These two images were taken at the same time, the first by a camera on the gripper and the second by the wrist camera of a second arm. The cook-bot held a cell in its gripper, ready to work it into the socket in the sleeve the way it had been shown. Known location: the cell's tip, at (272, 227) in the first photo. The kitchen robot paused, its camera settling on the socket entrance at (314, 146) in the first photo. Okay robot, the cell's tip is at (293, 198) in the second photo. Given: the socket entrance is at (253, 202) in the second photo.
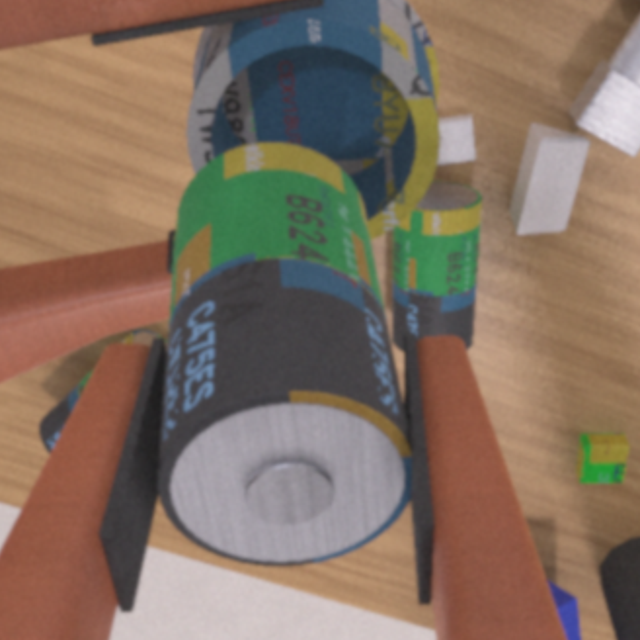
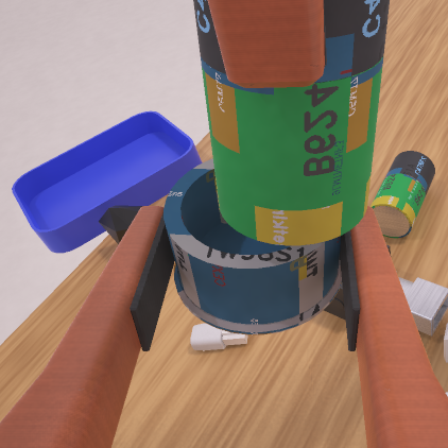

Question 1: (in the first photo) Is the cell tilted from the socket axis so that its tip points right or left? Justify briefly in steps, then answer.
Tip at (272, 227)
50 mm back along its center line: (285, 428)
If it were straight, that would be at (251, 430)
The difference has a component of 33.4 px right
At about 7.38 px/mm, that's 33.4 / 7.38 = 4.5 mm
Its tail end leans asin(4.5 / 50) = 5° that way, so its tip points left
Final answer: Left
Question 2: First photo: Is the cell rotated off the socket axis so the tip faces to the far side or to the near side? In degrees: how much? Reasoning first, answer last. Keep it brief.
If it were straight, the cell would be seen about 33° from end-on
It's seen about 33° from end-on
Its tail end leans 33 - 33 = 0°
Final answer: 0 degrees
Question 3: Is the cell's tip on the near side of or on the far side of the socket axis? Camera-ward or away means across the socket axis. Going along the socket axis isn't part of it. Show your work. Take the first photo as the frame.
The first photo: tip at (272, 227), socket at (314, 146)
The second photo: tip at (293, 198), socket at (253, 202)
Let g be the gap along the axis, d the offset away from the first photo's camera, and s the offset to the right in the first photo
s ≈ -6.2 mm
In the first photo it looks 14.2 mm out along the axis: 0.47 g + 0.88 d + 0.03 s = 14.2
In the second photo it looks 0.0 mm out along the axis: 0.76 g - 0.23 d + 0.61 s = 0.0
Solving: g = 8.5 mm, d = 11.8 mm
Final answer: Far side
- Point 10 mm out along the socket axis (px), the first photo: (312, 175)
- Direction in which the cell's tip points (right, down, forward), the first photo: [-0.11, -0.67, 0.73]
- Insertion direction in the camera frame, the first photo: [-0.02, -0.68, 0.73]
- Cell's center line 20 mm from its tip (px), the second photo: (292, 115)
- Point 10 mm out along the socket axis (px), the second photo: (250, 169)
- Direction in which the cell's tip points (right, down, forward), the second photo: [0.00, 0.76, 0.65]
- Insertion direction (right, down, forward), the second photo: [0.01, 0.70, 0.72]
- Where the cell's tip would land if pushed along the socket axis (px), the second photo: (293, 226)
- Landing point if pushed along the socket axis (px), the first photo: (274, 201)
